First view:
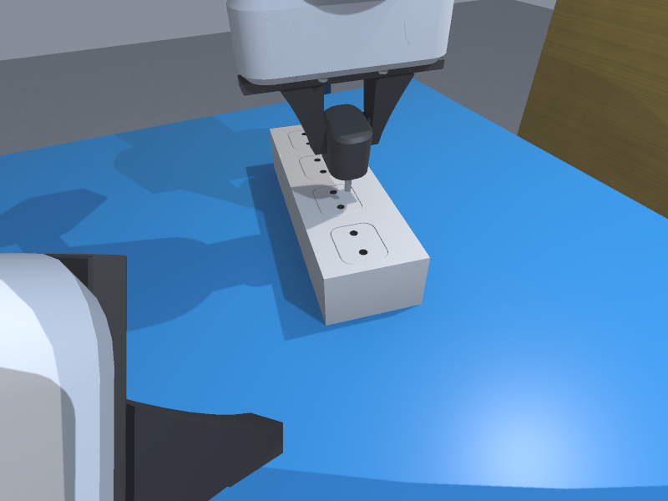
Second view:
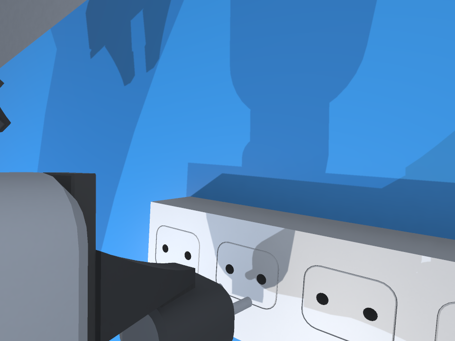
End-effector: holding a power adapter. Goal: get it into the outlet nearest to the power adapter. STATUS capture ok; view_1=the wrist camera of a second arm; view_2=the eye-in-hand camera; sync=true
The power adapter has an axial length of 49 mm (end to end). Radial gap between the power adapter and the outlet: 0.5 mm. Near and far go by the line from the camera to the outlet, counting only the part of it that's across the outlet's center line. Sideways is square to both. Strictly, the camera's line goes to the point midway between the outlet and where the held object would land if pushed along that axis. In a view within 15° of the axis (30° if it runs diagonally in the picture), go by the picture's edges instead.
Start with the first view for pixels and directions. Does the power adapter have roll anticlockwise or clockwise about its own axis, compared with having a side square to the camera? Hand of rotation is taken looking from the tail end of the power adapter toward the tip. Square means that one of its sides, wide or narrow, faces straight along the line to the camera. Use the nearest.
anticlockwise
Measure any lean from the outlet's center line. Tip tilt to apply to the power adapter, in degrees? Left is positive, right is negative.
-3.0°
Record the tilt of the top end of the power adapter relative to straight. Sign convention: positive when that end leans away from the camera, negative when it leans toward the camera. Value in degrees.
-13.5°
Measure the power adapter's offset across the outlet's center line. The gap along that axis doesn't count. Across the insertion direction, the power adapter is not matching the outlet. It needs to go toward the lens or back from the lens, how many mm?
Toward the lens, 3.1 mm.
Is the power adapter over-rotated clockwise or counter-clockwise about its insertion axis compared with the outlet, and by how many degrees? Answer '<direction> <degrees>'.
counter-clockwise 3.4
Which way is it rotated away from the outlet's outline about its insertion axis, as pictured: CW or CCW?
CCW
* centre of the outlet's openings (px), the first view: (336, 199)
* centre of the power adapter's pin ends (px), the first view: (342, 180)
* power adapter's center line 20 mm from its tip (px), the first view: (344, 158)
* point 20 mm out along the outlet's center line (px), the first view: (336, 174)
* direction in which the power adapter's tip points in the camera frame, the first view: [-0.04, 0.58, 0.81]
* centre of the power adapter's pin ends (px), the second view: (234, 294)
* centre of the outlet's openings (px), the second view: (244, 274)
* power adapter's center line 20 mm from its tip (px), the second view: (201, 308)
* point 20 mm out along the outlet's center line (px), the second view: (224, 288)
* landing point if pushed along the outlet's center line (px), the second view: (247, 284)
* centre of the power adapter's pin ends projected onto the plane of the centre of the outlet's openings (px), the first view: (342, 196)
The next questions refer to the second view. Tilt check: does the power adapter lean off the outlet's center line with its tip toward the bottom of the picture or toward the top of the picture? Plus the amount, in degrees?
10.3° down
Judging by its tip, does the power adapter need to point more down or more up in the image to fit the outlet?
up
